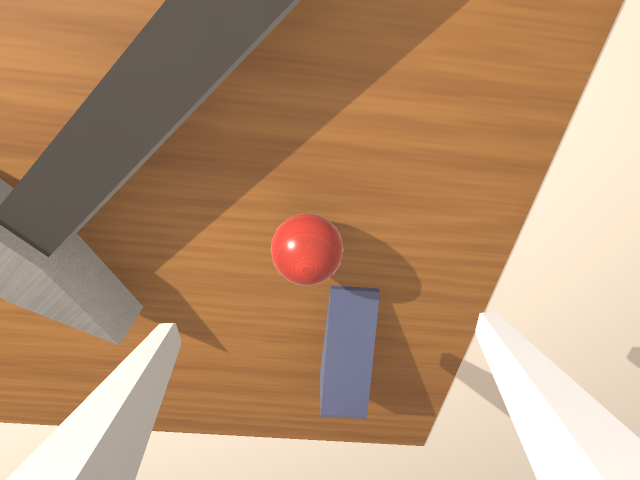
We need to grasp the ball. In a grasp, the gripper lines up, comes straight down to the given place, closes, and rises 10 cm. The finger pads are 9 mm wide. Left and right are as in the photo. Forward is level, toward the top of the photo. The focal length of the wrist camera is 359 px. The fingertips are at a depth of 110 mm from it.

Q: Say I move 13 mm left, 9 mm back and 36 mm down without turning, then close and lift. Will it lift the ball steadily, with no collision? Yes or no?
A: No

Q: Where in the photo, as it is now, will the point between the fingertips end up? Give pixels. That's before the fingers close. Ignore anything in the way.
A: (293, 279)

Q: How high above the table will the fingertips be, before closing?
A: 31 mm
